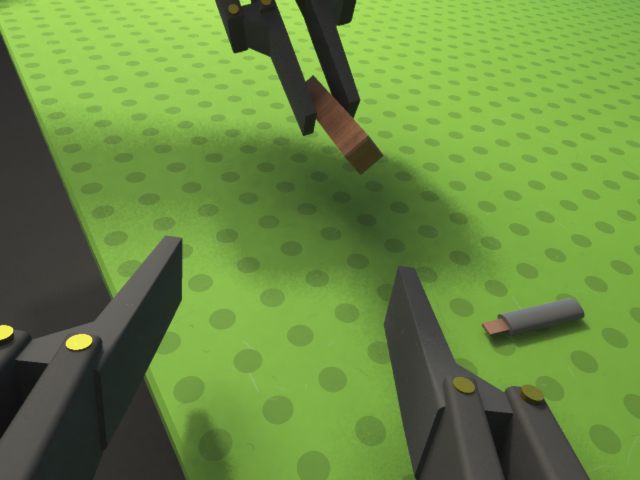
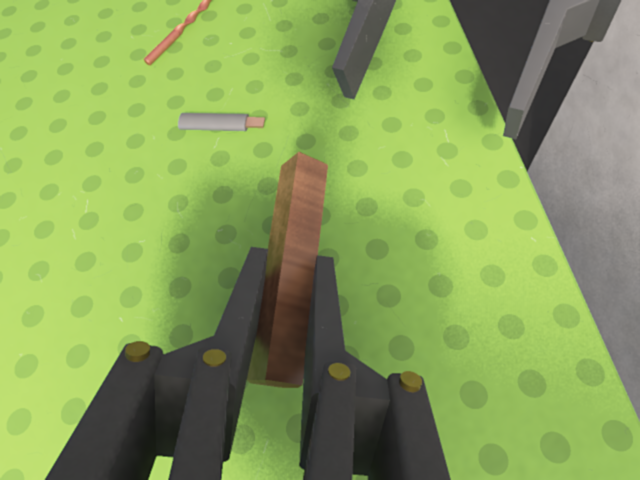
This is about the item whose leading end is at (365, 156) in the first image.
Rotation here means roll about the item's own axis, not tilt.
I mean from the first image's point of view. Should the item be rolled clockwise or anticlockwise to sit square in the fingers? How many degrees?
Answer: Clockwise, 27°

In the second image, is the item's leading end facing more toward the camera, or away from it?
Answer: Away

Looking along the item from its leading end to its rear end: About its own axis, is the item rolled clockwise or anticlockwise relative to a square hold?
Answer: Anticlockwise

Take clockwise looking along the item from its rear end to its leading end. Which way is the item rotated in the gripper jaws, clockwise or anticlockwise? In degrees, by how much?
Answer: Clockwise, 27°

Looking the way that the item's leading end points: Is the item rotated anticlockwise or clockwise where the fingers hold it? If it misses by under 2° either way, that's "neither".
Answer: Clockwise
